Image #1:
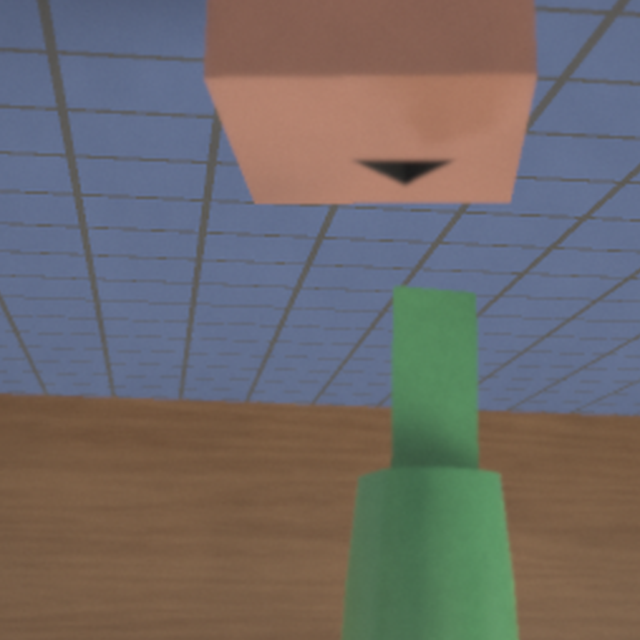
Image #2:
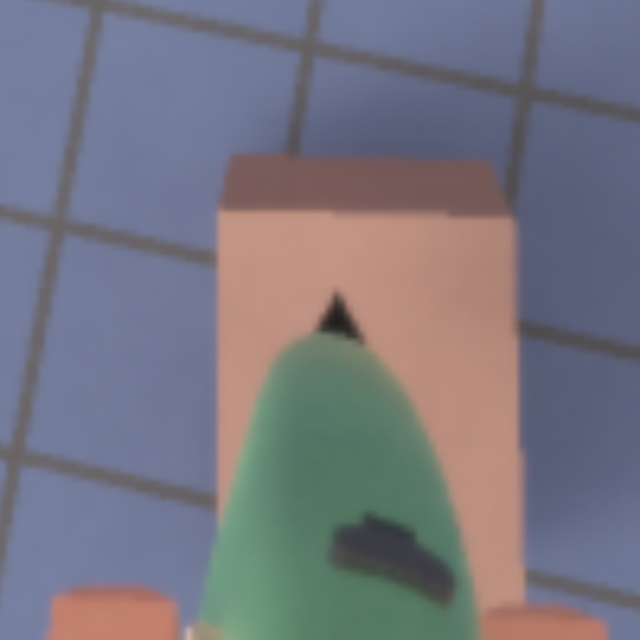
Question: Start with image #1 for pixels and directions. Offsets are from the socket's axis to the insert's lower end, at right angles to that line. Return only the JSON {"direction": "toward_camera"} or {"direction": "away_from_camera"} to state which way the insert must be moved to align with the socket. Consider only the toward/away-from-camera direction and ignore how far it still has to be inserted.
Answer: {"direction": "toward_camera"}

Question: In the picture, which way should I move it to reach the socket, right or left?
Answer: left
